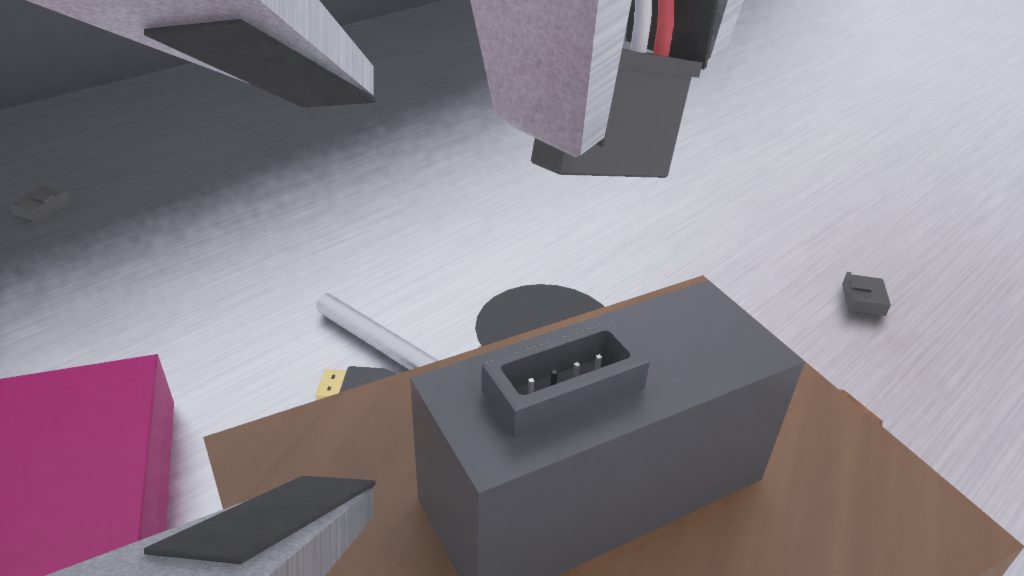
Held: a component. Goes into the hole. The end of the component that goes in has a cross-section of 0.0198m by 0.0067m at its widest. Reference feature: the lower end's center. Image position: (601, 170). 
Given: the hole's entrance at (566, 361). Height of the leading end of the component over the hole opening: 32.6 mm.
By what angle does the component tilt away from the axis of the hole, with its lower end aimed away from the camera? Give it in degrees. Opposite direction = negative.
-19
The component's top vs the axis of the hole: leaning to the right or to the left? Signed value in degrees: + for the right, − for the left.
+5
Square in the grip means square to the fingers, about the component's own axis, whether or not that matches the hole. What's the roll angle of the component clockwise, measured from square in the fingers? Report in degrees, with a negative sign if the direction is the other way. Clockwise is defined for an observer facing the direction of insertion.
+14
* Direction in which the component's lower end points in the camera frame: [-0.16, 0.93, 0.34]
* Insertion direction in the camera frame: [-0.03, 0.79, 0.61]
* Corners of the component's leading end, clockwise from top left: (528, 162), (637, 166), (669, 178), (558, 175)
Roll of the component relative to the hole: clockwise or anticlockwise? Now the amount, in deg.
5° anticlockwise
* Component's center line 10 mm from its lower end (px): (616, 95)
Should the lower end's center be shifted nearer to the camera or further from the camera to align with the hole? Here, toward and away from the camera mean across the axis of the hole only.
Nearer
